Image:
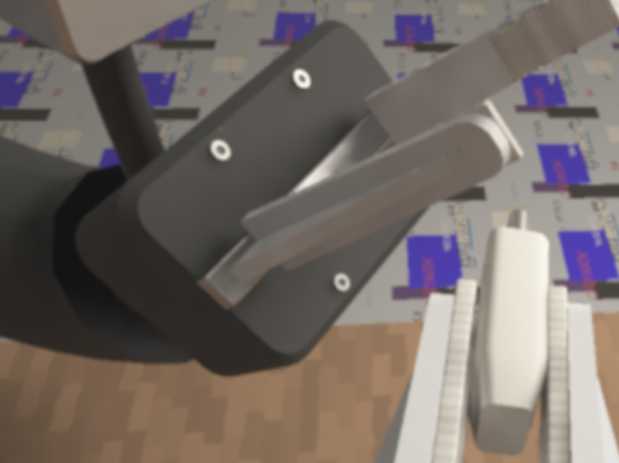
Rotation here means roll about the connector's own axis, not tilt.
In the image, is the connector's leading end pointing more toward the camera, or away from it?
away
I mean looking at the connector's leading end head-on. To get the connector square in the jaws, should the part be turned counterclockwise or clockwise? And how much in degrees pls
clockwise, 6°
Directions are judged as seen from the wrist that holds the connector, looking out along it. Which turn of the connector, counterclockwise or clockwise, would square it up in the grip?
counterclockwise
